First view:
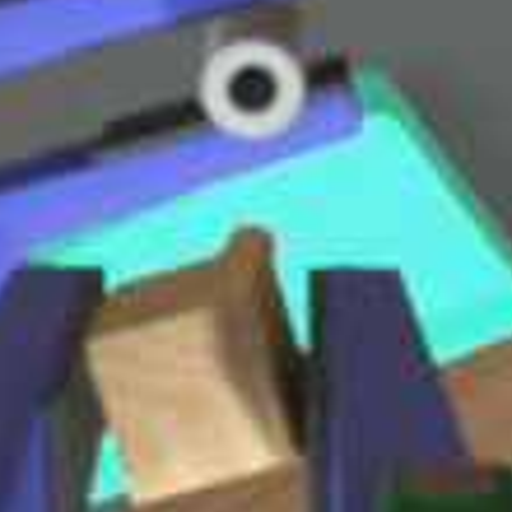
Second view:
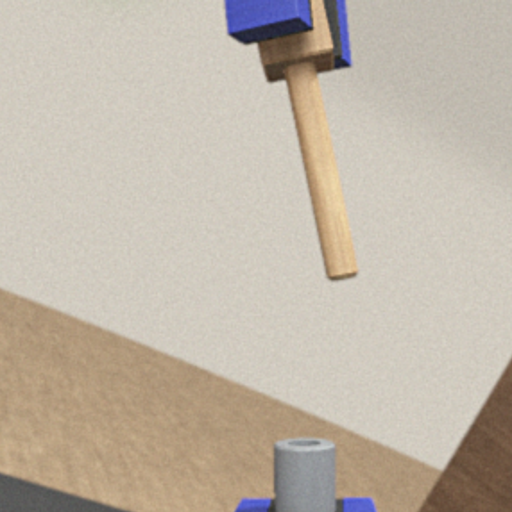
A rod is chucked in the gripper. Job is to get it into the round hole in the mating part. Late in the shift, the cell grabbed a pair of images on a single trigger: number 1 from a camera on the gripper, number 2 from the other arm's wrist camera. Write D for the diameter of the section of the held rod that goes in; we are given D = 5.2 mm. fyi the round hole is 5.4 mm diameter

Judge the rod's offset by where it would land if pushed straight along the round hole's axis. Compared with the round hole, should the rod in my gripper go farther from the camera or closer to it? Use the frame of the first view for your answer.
It should go closer to the camera.
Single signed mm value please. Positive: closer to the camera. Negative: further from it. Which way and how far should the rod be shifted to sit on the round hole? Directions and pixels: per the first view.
6.6
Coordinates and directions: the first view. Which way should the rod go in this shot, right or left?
It should go left.
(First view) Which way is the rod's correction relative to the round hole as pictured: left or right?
Left
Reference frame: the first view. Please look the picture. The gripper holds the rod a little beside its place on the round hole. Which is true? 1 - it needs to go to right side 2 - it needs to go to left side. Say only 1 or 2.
2
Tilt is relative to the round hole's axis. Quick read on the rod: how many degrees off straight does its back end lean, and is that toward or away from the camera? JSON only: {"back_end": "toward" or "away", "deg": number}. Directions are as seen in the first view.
{"back_end": "toward", "deg": 11}
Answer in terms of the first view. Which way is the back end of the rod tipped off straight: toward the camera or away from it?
The back end is tipped toward the camera.
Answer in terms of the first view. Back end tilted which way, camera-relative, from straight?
Toward the camera.
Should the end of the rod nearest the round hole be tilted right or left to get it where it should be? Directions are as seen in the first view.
left
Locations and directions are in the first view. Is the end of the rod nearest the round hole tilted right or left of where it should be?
right
